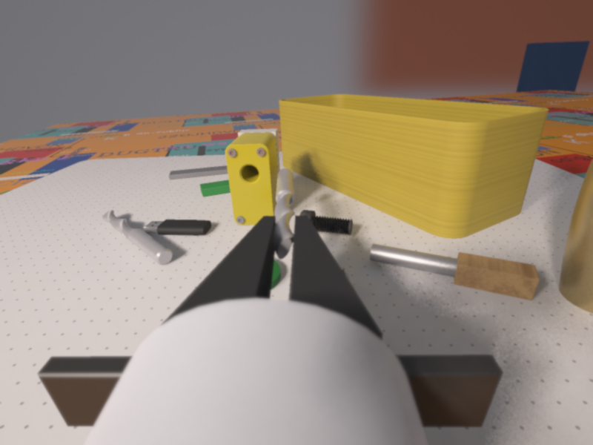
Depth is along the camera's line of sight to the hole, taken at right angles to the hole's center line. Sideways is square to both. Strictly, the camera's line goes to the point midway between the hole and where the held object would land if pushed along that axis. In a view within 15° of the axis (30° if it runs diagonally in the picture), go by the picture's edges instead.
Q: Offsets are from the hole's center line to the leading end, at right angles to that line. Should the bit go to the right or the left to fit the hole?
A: It should go to the left.
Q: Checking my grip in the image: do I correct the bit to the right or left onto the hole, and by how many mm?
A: Left, 24 mm
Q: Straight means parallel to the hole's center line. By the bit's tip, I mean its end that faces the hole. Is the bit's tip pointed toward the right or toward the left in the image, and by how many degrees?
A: Toward the left, 4°
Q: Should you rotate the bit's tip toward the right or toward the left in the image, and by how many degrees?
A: Toward the right, 4°
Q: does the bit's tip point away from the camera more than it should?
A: yes
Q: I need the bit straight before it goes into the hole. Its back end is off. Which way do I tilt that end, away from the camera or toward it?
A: Away from the camera.
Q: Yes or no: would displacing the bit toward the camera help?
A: No
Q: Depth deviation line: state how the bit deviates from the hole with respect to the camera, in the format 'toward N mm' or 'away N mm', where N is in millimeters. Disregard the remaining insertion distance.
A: toward 12 mm
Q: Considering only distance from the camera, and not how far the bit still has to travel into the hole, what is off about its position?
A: It is too close to the camera
